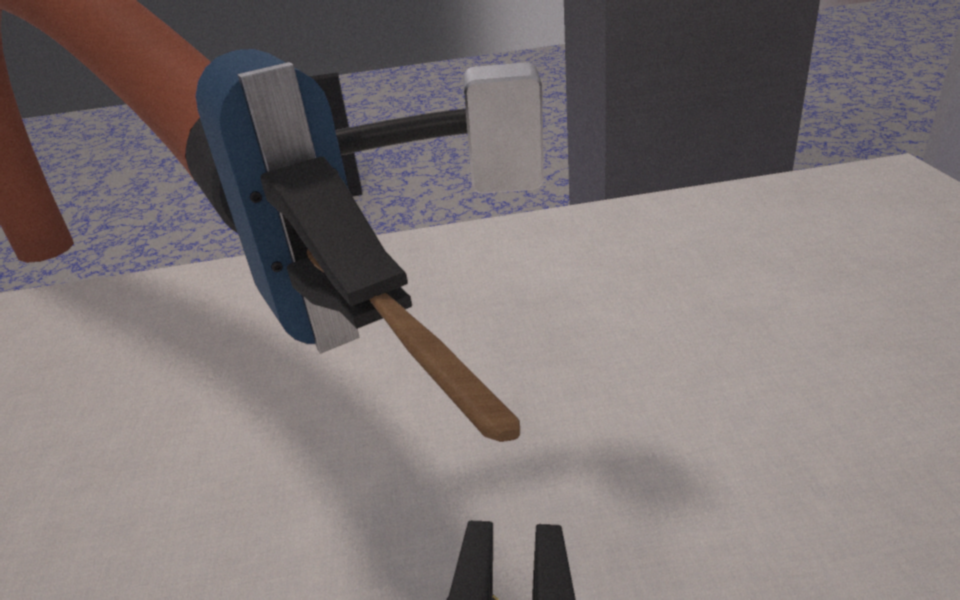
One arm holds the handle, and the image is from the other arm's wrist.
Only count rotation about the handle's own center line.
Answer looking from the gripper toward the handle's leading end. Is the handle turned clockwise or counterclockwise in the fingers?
counterclockwise
